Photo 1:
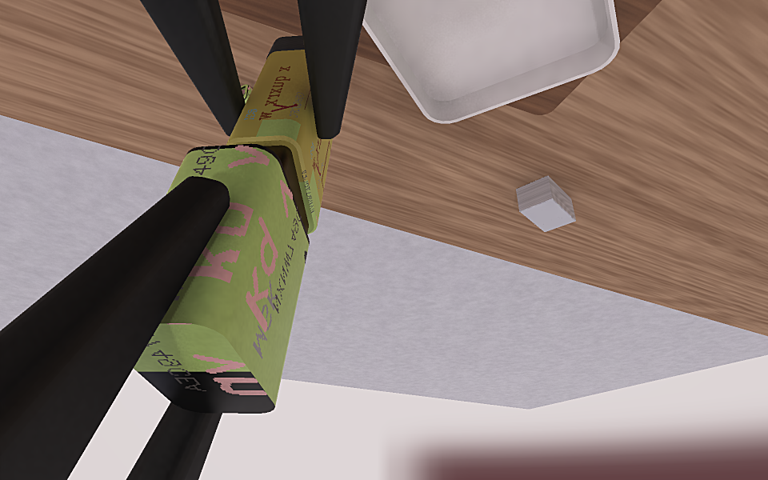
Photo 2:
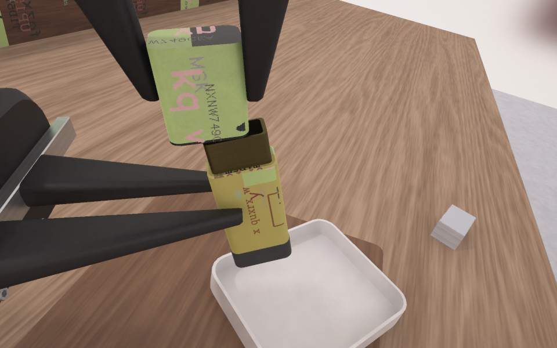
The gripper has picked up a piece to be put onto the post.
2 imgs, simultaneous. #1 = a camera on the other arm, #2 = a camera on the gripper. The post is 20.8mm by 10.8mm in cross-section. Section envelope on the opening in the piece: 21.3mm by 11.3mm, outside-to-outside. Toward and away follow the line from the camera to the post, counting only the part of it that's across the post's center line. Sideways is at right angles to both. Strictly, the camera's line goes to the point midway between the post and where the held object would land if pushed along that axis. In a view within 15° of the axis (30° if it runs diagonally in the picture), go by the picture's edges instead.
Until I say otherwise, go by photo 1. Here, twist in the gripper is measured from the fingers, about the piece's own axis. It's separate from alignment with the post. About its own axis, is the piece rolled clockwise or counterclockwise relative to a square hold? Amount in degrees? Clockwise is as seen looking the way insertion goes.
13° counterclockwise
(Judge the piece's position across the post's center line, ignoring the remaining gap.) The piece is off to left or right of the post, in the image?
Left
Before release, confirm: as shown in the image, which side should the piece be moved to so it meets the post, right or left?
Right
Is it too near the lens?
Yes
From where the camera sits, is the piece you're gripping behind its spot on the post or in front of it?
In front
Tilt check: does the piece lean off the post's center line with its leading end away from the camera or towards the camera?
towards
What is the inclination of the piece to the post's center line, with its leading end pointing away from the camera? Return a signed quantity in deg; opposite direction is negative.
-7
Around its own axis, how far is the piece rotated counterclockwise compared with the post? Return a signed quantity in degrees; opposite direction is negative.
2
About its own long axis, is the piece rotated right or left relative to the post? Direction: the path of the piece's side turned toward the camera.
left
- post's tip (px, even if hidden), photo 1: (261, 232)
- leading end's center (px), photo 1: (252, 203)
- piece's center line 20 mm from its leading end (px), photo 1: (218, 307)
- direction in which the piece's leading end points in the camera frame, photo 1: [0.05, -0.76, 0.65]
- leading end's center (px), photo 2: (209, 129)
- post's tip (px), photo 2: (234, 130)
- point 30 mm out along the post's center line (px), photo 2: (212, 38)
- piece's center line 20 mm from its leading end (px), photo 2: (200, 71)
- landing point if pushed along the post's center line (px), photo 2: (210, 134)
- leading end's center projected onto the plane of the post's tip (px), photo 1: (255, 197)
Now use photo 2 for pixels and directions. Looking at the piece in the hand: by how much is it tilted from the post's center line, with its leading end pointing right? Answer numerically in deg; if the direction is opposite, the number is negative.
-6
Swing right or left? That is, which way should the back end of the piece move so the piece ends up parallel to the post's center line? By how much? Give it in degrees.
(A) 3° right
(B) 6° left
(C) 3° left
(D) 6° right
B
